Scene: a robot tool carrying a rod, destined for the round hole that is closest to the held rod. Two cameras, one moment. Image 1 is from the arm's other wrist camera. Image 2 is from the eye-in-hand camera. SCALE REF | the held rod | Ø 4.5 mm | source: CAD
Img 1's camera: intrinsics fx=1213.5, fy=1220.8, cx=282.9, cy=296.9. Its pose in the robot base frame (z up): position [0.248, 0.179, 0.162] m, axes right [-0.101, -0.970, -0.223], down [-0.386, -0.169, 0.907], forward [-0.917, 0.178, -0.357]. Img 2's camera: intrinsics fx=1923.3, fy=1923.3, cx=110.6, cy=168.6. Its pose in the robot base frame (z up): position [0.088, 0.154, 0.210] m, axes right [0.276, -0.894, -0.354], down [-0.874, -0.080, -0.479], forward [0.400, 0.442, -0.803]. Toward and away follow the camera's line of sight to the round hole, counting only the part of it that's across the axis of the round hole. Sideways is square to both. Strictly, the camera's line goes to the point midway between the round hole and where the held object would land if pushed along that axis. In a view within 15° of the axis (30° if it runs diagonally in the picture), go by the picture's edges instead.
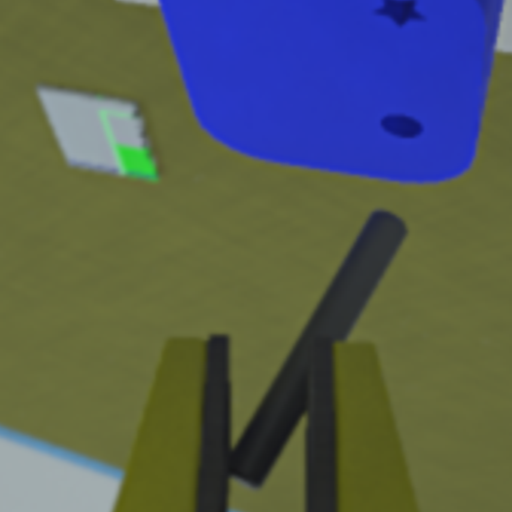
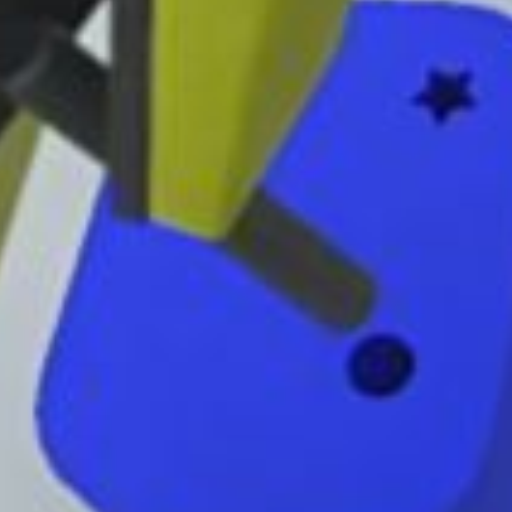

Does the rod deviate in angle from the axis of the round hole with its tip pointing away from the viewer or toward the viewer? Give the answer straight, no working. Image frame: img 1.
Toward
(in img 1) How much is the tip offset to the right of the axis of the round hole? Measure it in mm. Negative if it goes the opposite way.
1.0
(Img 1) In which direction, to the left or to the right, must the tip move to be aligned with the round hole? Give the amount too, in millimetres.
Left, 1.0 mm
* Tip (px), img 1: (391, 219)
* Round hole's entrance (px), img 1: (401, 126)
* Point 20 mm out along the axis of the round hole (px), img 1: (365, 293)
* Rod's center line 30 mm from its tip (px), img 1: (249, 465)
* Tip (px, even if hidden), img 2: (350, 303)
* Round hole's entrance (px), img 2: (380, 365)
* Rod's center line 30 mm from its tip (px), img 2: (38, 65)
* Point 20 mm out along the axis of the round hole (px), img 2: (296, 227)
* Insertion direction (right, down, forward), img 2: [0.35, 0.48, 0.80]
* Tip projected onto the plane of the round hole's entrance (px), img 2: (392, 374)
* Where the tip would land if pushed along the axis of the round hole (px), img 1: (410, 130)
